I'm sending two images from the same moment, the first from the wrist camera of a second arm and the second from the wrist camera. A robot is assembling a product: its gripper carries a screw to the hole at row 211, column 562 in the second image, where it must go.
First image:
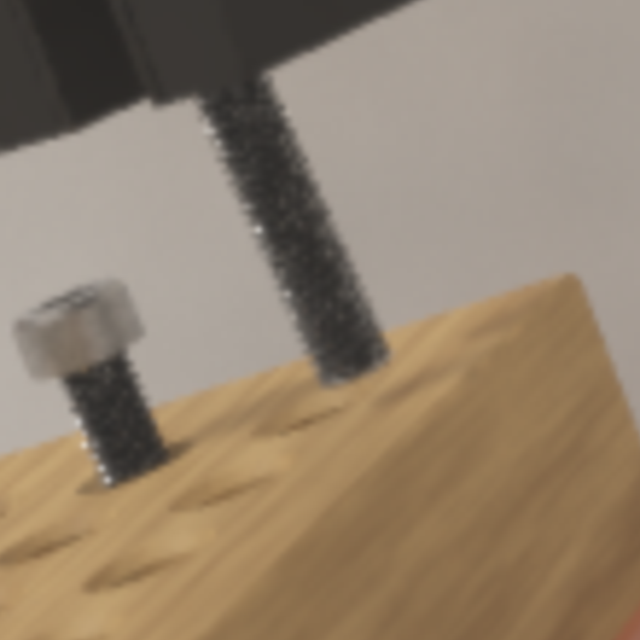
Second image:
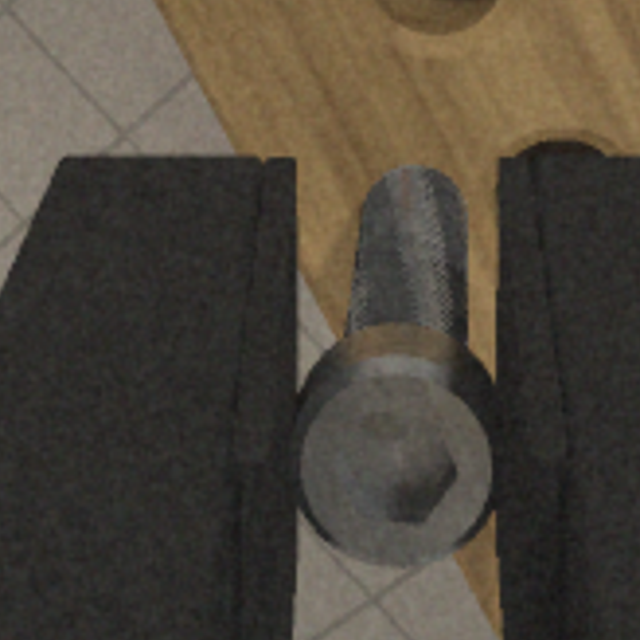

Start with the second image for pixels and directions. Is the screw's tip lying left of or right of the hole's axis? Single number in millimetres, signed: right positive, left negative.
-7

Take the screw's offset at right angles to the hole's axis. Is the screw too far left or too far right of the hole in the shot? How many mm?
Left, 7 mm

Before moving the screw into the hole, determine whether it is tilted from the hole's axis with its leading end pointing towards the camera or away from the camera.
away

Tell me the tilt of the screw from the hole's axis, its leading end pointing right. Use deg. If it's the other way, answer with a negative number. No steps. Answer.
1.1

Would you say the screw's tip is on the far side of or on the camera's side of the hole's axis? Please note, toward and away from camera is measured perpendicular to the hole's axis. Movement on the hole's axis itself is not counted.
camera's side

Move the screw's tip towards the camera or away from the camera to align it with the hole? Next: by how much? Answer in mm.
1 mm away
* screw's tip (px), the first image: (357, 371)
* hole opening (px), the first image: (310, 412)
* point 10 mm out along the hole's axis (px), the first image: (248, 260)
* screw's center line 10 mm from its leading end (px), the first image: (289, 219)
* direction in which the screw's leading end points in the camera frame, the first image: [0.41, 0.85, 0.33]
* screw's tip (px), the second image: (414, 214)
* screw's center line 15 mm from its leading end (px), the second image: (406, 329)
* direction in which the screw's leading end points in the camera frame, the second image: [0.03, -0.09, 1.00]
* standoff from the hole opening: 2 mm
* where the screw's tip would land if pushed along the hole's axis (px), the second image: (414, 197)
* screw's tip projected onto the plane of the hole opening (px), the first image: (371, 405)

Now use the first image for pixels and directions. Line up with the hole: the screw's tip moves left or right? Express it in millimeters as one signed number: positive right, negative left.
-4

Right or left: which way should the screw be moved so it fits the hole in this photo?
left
